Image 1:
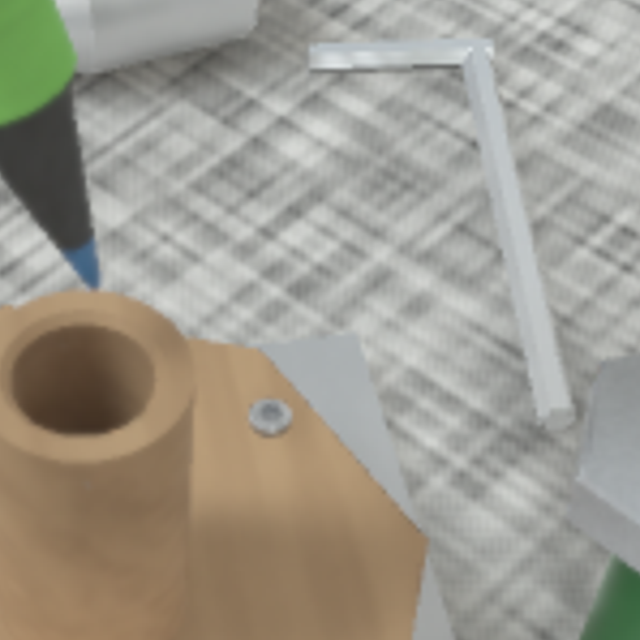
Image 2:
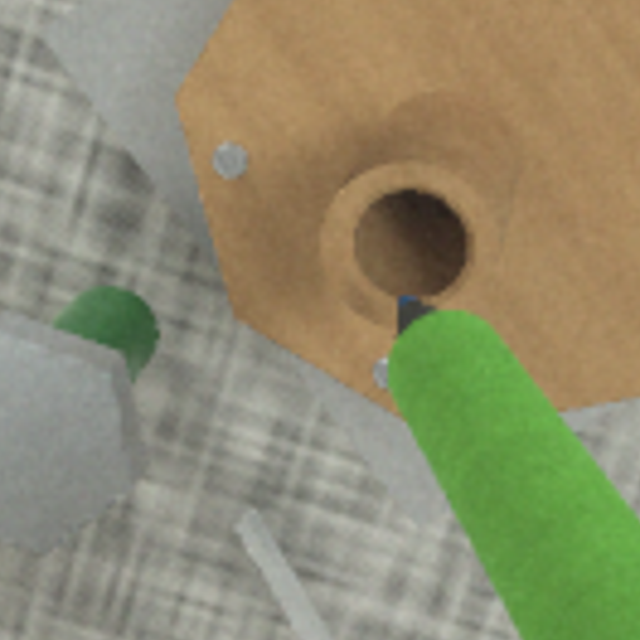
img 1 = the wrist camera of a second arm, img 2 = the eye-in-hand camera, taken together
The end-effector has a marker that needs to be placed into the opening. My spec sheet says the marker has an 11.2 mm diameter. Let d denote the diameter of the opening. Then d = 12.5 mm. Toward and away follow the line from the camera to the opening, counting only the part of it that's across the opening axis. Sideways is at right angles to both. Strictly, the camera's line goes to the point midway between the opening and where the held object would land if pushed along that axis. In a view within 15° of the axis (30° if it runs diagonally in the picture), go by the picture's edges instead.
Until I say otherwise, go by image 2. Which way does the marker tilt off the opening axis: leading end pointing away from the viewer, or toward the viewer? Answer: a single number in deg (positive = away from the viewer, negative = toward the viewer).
9
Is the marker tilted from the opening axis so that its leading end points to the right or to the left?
left
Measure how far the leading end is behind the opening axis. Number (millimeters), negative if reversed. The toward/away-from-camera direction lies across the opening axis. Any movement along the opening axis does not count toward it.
3.0
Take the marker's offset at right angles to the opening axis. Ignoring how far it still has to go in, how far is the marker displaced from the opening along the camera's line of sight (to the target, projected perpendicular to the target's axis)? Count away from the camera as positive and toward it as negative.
+3.0 mm
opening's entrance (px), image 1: (82, 372)
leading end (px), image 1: (95, 285)
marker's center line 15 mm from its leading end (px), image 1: (34, 145)
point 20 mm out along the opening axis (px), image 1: (75, 203)
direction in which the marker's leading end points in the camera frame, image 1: [0.37, 0.69, 0.63]
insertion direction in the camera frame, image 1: [0.09, 0.63, 0.77]
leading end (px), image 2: (403, 300)
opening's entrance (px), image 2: (409, 247)
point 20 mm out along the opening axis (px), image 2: (383, 311)
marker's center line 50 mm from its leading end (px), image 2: (525, 489)
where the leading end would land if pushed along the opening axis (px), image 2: (412, 277)
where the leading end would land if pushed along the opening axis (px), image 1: (97, 344)
